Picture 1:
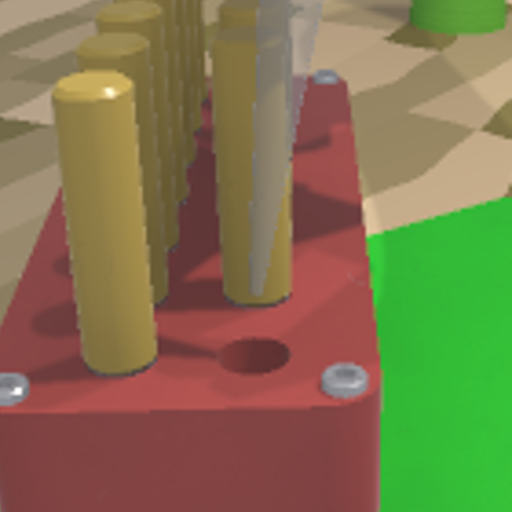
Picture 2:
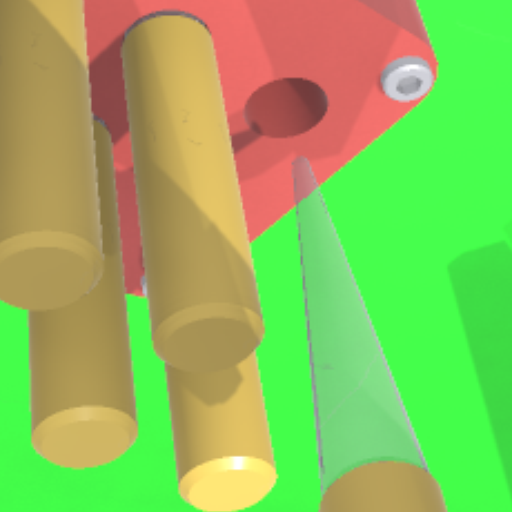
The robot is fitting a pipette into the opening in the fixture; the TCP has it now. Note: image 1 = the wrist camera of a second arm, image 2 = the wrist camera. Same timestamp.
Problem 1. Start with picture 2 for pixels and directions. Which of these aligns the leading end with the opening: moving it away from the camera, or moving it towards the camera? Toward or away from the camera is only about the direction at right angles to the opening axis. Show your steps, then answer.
Picture 2: leading end at [300, 163], opening at [286, 108]
Picture 1: leading end at [255, 293], opening at [253, 355]
Let g be the gap along the axis, d the offset away from picture 2's camera, and s the offset to the right in picture 2
s ≈ 0.2 mm
In picture 2 it looks 7.0 mm out along the axis: 0.73 g + 0.69 d = 7.0
In picture 1 it looks 9.2 mm out along the axis: 0.86 g - 0.38 d - 0.34 s = 9.2
Solving: g = 10.4 mm, d = -0.9 mm
=> Away

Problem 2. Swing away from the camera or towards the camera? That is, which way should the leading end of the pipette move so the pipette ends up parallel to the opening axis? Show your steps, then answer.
If it were straight, the pipette would be seen about 49° from end-on
It's seen about 35° from end-on
Its rear end leans 49 - 35 = 14° towards the camera, so its leading end points away from the camera
=> Towards

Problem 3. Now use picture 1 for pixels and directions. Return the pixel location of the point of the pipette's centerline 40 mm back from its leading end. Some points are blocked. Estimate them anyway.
[288, 22]

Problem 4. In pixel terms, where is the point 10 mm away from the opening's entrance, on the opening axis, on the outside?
[250, 297]

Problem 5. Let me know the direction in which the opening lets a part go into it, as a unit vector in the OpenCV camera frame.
[0.03, 0.81, 0.59]

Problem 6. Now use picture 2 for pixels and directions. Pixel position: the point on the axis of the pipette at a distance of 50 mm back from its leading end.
[372, 469]

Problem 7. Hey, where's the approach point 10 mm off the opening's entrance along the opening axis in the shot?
[298, 165]

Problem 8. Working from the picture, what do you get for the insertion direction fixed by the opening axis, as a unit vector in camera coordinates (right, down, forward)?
[-0.14, -0.66, 0.74]

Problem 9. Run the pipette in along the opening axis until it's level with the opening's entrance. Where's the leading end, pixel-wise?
[286, 104]

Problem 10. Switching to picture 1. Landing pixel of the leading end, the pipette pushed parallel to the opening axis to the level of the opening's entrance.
[258, 354]
